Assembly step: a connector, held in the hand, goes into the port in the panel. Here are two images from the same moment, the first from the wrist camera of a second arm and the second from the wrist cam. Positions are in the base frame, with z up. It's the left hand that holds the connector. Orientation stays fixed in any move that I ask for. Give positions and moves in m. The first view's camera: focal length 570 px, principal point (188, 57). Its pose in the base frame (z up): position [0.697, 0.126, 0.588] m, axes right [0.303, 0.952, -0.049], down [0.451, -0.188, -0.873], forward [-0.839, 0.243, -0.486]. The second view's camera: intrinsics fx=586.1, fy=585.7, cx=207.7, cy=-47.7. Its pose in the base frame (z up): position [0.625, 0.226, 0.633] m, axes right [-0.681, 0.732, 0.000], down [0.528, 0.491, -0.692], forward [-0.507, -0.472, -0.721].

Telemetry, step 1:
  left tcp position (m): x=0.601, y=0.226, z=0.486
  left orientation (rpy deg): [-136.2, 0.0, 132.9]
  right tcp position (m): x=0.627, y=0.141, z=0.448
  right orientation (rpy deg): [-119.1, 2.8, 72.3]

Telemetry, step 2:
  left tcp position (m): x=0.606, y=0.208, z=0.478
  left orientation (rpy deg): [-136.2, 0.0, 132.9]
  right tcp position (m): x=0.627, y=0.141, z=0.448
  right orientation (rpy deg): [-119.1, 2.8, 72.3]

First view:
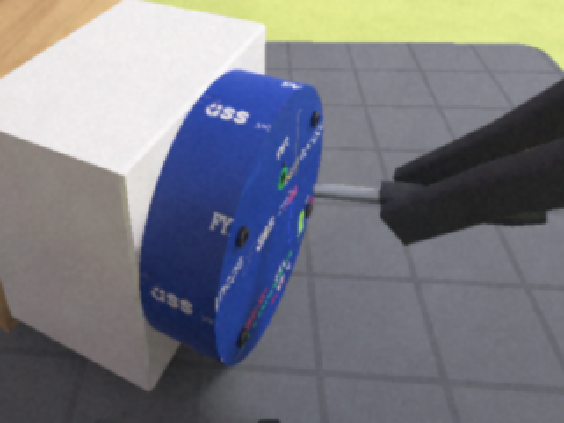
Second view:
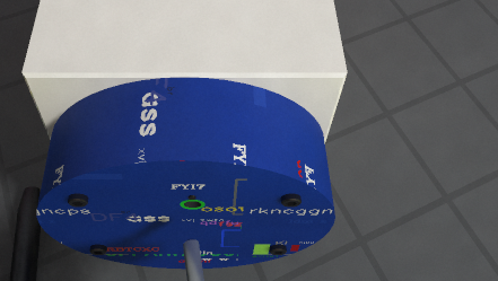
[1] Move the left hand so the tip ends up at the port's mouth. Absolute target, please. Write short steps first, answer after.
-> Now at x=0.606, y=0.208, z=0.478
Move by x=-0.007, y=-0.006, z=0.000
x: 0.606 - 0.007 = 0.599
y: 0.208 - 0.006 = 0.202
z: 0.478 + 0.000 = 0.478
Answer: x=0.599, y=0.202, z=0.478
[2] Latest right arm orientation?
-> [-119.1, 2.8, 72.3]
